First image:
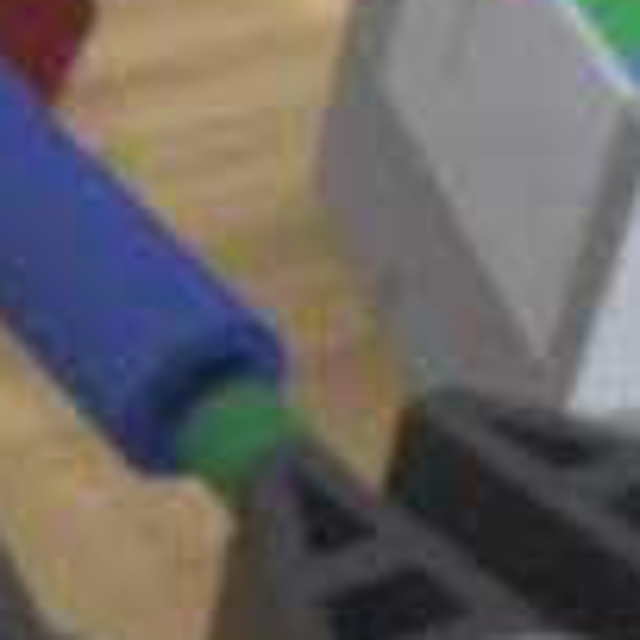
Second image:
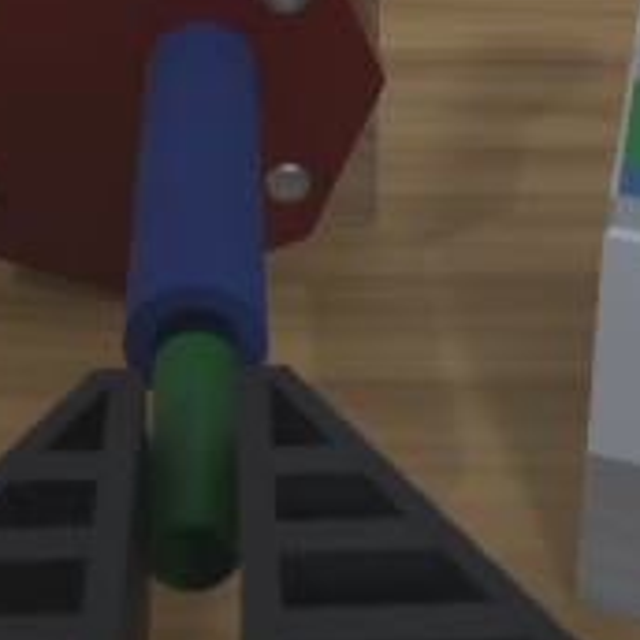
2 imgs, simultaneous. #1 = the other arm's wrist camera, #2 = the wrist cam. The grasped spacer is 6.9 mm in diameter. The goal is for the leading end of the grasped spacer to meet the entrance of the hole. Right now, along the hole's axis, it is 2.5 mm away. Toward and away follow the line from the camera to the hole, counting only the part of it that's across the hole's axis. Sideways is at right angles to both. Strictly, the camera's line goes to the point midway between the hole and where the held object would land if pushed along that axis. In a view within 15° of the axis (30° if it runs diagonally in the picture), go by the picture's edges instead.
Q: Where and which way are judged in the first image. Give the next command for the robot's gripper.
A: It's lined up and straight, so slide it straight in.
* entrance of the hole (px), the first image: (204, 402)
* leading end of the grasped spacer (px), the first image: (227, 427)
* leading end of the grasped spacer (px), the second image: (195, 365)
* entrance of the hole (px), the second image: (195, 344)
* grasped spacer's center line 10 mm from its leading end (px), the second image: (193, 460)
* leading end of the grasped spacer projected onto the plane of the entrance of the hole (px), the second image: (195, 344)
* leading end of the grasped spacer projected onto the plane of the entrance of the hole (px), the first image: (204, 402)
